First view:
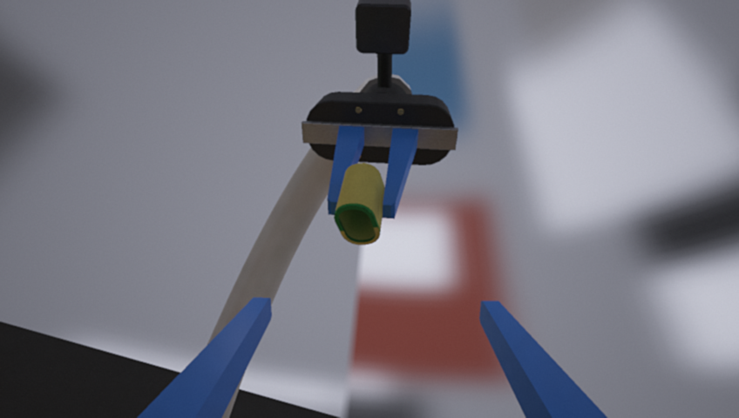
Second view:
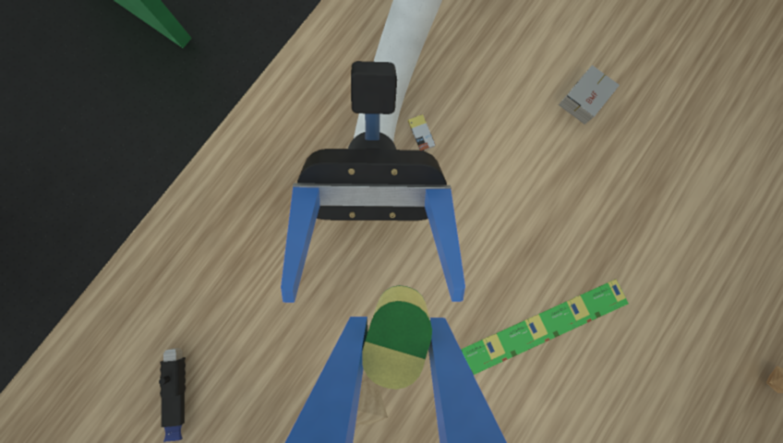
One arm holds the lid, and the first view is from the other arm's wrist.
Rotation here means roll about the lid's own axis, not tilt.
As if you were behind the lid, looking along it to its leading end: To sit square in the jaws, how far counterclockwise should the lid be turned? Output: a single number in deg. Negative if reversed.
+15.3
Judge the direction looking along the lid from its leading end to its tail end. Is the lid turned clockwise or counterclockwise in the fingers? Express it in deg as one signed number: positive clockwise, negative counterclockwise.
-15.3
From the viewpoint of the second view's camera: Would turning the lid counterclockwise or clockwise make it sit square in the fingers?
counterclockwise
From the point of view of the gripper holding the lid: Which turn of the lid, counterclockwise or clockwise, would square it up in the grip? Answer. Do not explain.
counterclockwise
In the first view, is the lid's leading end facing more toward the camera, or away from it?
toward
